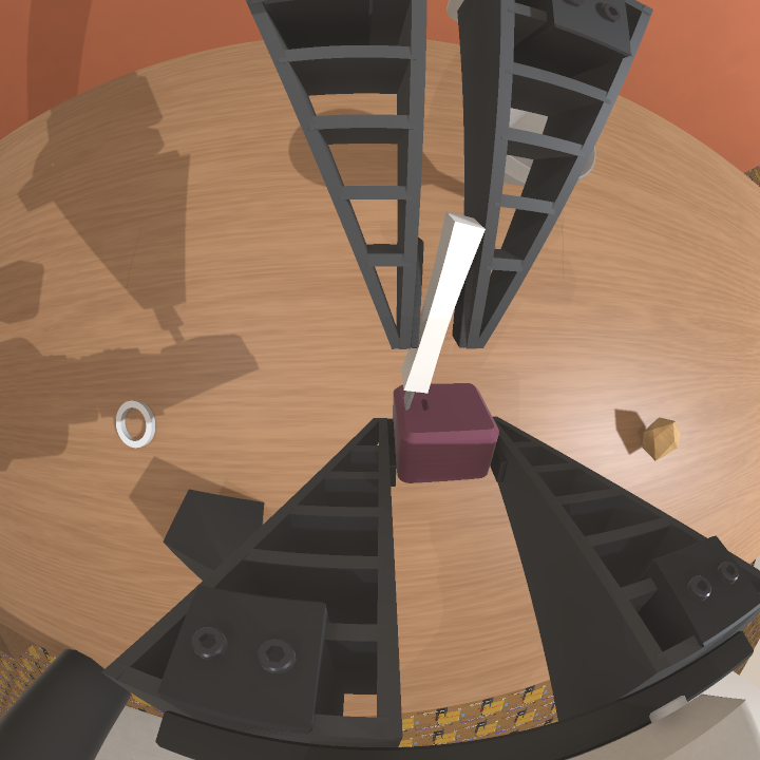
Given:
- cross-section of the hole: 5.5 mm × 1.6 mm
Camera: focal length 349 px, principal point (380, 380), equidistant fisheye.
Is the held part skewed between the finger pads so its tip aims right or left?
Left
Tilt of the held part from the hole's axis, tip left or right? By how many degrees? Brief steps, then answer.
Tip at (406, 404)
30 mm back along its center line: (439, 303)
If it were straight, that would be at (412, 292)
The difference has a component of 27.6 px right
At about 4.63 px/mm, that's 27.6 / 4.63 = 6.0 mm
Its rear end leans asin(6.0 / 30) = 12° that way, so its tip points left
So: Left, 12 degrees
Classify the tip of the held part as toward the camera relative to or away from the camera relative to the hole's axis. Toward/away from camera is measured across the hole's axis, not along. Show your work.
Tip at (406, 404), hole at (425, 404)
Gap along the axis ≈ 0.5 mm
Pushed straight in, it lands at (406, 405)
Its miss has a component of 2.8 px toward the camera
Scale that way ≈ 2.18 px/mm
Offset = 2.8 / 2.18 = 1.3 mm
So: Toward
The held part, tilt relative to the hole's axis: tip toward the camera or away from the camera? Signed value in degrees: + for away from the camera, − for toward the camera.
8
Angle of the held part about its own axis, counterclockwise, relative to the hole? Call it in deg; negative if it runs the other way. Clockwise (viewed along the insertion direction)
0
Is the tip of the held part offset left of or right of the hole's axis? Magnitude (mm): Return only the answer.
Left, 4.9 mm
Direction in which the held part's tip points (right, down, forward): [-0.19, 0.75, 0.64]
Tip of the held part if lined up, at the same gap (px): (425, 402)
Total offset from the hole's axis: 5.1 mm
